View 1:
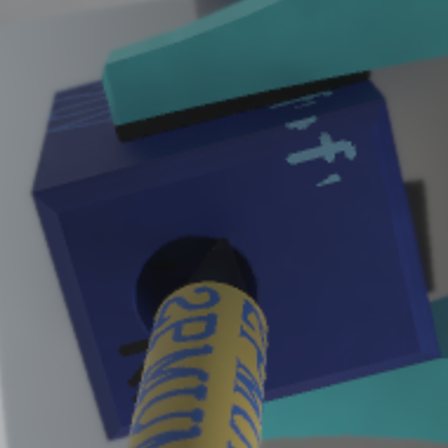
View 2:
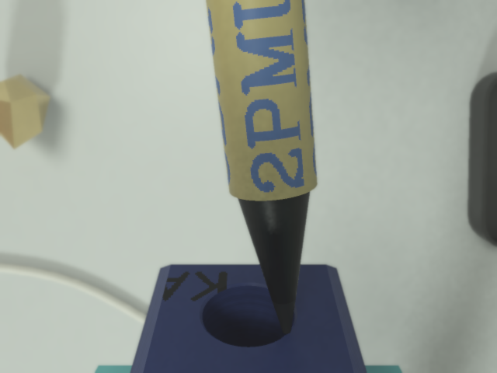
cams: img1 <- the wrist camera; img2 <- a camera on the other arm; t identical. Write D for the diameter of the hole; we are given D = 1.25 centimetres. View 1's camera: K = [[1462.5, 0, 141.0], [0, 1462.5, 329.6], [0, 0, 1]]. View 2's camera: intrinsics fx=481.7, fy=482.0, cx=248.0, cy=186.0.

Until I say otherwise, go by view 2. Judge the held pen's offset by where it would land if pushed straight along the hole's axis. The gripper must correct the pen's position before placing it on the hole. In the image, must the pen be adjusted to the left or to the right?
To the left
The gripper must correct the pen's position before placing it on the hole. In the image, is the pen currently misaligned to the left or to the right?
To the right
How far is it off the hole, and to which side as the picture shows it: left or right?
5.1 mm to the right
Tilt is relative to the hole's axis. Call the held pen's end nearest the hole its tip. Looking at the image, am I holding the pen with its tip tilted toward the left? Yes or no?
No
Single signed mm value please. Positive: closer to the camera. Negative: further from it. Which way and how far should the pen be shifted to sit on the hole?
-3.9
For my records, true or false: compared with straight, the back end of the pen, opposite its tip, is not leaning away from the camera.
False
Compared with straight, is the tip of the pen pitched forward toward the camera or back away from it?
The tip is pitched forward toward the camera.
